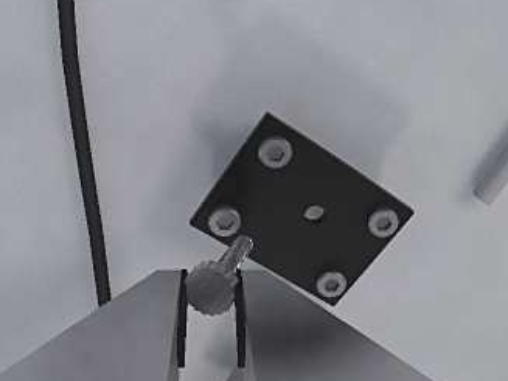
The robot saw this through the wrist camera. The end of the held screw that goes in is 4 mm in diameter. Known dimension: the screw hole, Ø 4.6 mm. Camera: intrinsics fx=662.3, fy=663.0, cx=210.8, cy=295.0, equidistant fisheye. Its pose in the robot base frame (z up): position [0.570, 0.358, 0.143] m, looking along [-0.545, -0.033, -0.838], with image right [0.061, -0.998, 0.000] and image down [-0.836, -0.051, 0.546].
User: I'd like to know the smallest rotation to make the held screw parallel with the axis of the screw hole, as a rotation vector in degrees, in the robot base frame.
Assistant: [18, -5, 0]
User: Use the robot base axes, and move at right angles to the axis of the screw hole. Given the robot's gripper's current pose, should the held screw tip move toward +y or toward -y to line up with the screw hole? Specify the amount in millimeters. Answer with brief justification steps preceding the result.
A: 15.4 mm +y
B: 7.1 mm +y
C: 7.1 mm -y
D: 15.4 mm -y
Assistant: Move to the right ≈ 16.0 mm, along [0.28, -0.96, 0.00]
Move further from the camera ≈ 0.3 mm, along [-0.96, -0.28, 0.00]
y: 16.0 × -0.96 + 0.3 × -0.28 = -15.4 mm
Answer: D
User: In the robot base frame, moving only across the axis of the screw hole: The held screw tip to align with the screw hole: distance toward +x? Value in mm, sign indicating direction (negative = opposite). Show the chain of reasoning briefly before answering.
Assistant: Move to the right ≈ 16.0 mm, along [0.28, -0.96, 0.00]
Move further from the camera ≈ 0.3 mm, along [-0.96, -0.28, 0.00]
x: 16.0 × 0.28 + 0.3 × -0.96 = 4.2 mm
Answer: 4.2
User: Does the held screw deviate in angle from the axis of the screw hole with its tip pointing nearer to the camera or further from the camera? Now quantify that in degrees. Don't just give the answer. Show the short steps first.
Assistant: Tip at x=244, y=243
20 mm back along its center line: x=215, y=282
If it were straight, that would be at x=248, y=296
The difference has a component of 16.1 px nearer to the camera
At about 4.64 px/mm, that's 16.1 / 4.64 = 3.5 mm
Its back end leans asin(3.5 / 20) = 10° that way, so its tip points further from the camera
Answer: further, 10°
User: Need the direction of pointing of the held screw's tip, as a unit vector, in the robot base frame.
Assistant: [-0.09, -0.31, -0.95]
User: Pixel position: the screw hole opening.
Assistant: x=315, y=215
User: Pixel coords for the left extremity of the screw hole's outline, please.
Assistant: x=304, y=217
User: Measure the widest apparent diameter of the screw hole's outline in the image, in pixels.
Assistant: 21 px
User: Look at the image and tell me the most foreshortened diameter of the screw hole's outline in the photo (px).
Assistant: 19 px
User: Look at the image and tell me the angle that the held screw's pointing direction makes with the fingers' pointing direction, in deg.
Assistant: 19°
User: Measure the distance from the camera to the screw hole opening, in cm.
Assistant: 14.5 cm
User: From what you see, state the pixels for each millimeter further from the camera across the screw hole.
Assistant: 4.1
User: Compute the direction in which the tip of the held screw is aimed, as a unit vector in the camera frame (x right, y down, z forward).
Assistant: [0.31, -0.43, 0.85]
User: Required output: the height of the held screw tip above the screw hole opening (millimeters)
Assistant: 6.8 mm
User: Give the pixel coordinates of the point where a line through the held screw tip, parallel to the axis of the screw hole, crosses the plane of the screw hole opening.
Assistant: x=242, y=228
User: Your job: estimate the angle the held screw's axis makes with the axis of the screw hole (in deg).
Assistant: 19°
